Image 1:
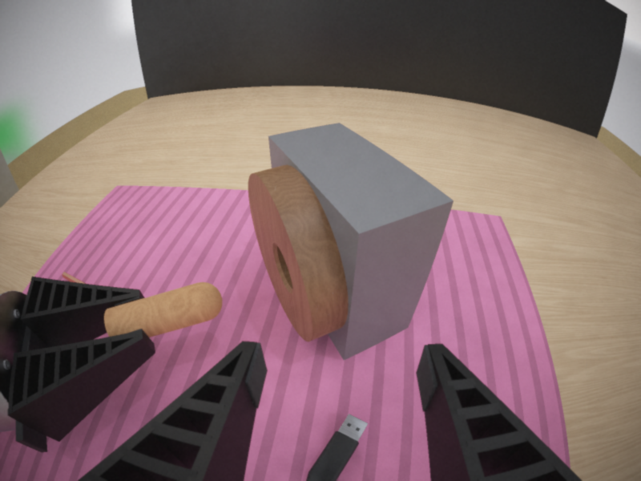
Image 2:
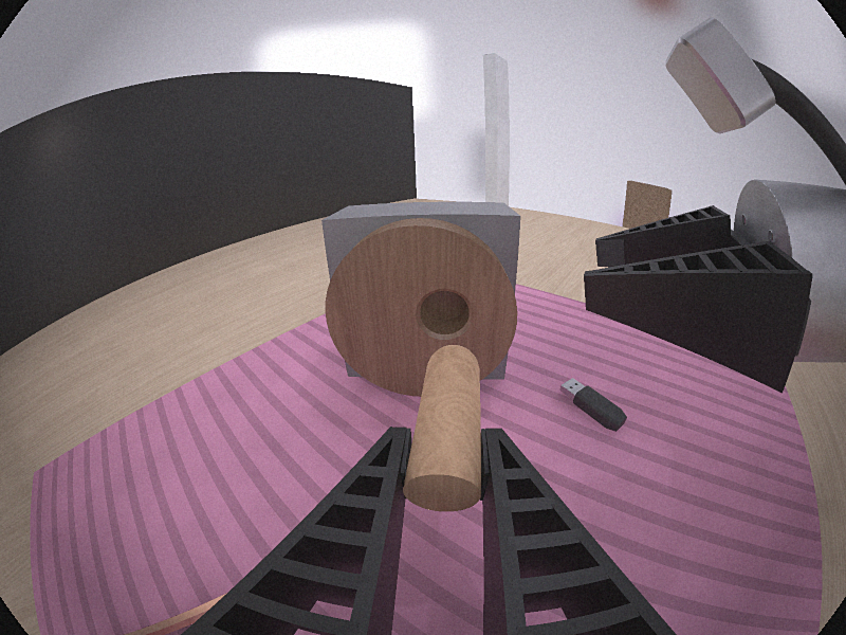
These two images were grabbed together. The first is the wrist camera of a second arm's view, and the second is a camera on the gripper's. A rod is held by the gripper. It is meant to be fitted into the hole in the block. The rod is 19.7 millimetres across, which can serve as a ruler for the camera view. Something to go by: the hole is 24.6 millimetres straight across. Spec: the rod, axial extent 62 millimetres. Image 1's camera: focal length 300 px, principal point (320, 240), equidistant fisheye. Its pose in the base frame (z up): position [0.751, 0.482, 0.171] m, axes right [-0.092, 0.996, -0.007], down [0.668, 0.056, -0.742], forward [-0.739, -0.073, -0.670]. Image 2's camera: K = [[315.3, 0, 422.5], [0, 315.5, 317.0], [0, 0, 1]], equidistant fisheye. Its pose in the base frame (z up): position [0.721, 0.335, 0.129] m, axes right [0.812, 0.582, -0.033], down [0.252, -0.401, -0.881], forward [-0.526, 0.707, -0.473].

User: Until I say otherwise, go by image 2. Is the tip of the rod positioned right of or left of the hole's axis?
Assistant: Right

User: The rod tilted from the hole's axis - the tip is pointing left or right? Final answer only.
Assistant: Right

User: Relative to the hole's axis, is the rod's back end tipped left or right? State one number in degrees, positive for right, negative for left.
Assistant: -3

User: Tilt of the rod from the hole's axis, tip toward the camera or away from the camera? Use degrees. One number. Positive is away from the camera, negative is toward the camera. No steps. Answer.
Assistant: 0
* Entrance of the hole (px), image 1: (282, 268)
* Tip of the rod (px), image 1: (221, 296)
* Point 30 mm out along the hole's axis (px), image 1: (228, 287)
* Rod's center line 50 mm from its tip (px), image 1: (132, 321)
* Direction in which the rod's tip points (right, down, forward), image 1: [0.92, -0.27, 0.29]
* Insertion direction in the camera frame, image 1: [0.90, -0.30, 0.33]
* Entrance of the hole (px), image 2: (444, 315)
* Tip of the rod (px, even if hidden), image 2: (454, 356)
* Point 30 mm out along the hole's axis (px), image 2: (443, 349)
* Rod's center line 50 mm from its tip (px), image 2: (445, 459)
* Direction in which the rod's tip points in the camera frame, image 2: [0.12, -0.47, 0.87]
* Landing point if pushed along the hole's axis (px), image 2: (453, 315)
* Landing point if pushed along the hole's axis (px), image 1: (285, 273)

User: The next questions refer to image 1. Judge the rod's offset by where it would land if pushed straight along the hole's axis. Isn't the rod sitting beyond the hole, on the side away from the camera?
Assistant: No

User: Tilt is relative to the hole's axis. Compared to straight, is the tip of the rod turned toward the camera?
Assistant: Yes

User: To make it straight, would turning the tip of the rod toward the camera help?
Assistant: No
